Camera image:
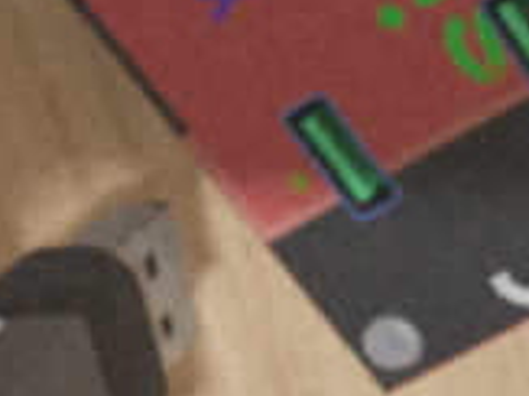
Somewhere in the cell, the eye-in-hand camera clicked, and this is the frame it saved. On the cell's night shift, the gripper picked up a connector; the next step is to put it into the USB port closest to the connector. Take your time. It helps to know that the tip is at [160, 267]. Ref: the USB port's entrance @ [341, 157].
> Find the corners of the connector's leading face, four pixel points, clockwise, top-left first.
[115, 201], [170, 200], [203, 331], [151, 332]

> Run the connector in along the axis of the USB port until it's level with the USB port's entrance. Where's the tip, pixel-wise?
[283, 143]

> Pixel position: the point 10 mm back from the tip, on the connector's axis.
[107, 321]

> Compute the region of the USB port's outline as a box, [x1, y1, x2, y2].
[283, 95, 398, 217]

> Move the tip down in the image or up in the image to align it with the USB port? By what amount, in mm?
1.6 mm down

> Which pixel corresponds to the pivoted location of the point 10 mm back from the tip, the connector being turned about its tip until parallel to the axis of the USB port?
[107, 321]

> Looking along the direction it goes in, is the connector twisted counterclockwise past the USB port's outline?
No.

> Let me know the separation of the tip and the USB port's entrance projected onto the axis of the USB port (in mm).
30.0
